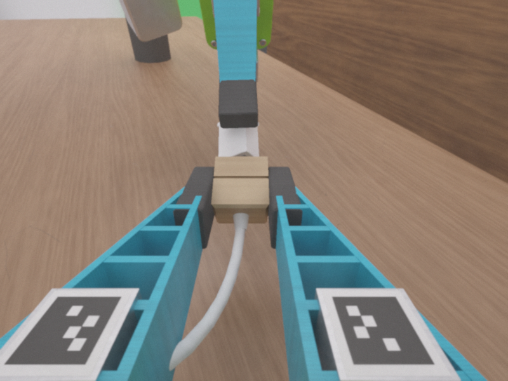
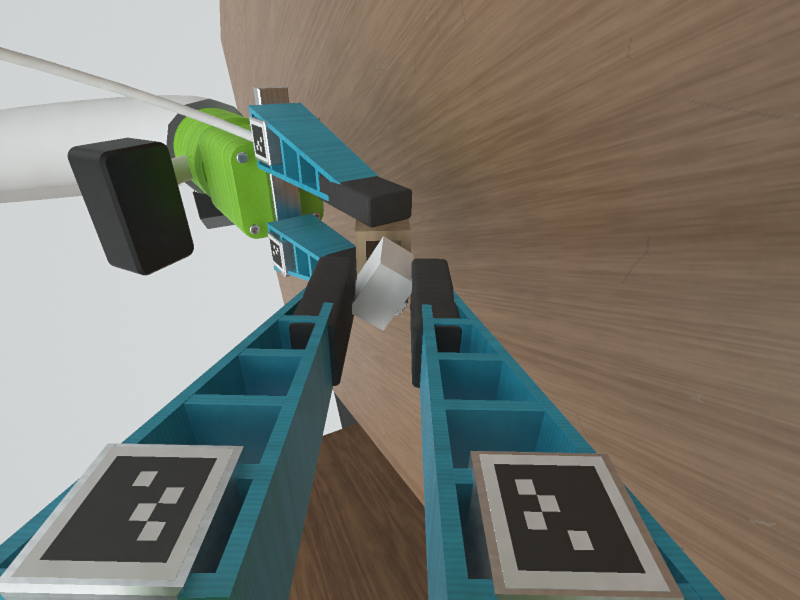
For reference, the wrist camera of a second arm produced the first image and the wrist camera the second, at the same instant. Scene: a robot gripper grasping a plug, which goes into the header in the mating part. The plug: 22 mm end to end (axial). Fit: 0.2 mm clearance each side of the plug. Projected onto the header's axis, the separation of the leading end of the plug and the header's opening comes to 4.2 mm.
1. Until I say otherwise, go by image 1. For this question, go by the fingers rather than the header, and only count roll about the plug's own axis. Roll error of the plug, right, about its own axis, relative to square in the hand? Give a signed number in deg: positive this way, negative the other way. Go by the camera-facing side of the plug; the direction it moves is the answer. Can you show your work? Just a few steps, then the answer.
Across its leading end, its midline runs from (225, 166) to (253, 156)
Square in the fingers, that would run from (222, 161) to (255, 160)
So it's rolled about 32° left
=> -32
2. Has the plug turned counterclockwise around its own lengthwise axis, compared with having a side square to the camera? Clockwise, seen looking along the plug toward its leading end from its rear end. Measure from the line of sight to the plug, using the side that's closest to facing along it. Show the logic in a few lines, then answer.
Across its leading end, its midline runs from (225, 166) to (253, 156)
Square to the camera, that would run from (222, 161) to (255, 161)
So it's rolled about 34° clockwise
=> No
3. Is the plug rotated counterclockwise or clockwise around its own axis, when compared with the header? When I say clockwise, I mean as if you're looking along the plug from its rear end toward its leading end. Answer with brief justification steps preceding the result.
Across its leading end, its midline runs from (225, 166) to (253, 156)
Matched to the header, that would run from (222, 161) to (255, 160)
So it's rolled about 32° clockwise
=> Clockwise
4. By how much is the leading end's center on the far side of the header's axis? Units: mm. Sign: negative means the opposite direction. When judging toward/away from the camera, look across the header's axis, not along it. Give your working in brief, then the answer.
Image 1: leading end at (239, 161), header at (242, 168)
Image 2: leading end at (385, 264), header at (383, 263)
Let g be the gap along the axis, d the offset away from image 1's camera, and s the offset to the right in image 1
s ≈ -1.6 mm
In image 1 it looks 3.3 mm out along the axis: 0.82 g - 0.57 d = 3.3
In image 2 it looks 0.5 mm across the axis (right is positive): 1.0 d - 0.05 s = 0.5
Solving: g = 4.3 mm, d = 0.4 mm
=> 0.4
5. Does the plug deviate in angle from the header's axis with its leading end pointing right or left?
Right
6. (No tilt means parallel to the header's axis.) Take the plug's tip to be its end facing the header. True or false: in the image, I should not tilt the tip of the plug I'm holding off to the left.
False
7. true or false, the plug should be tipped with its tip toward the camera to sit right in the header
true
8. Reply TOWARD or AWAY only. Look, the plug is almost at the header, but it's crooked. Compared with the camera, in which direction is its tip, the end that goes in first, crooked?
AWAY
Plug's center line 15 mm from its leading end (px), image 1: (238, 134)
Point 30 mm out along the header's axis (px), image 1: (243, 120)
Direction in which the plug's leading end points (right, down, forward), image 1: [0.04, 0.91, -0.41]
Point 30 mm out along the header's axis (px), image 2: (389, 313)
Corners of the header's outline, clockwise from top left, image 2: (365, 240), (401, 240), (400, 284), (367, 285)
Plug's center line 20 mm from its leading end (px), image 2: (382, 294)
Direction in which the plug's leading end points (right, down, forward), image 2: [0.01, -0.49, 0.87]
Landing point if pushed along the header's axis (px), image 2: (384, 258)
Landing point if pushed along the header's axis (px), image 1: (238, 168)
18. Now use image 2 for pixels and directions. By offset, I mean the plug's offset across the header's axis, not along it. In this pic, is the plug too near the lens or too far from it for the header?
Too near
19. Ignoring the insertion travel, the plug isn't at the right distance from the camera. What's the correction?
Move it farther from the camera.
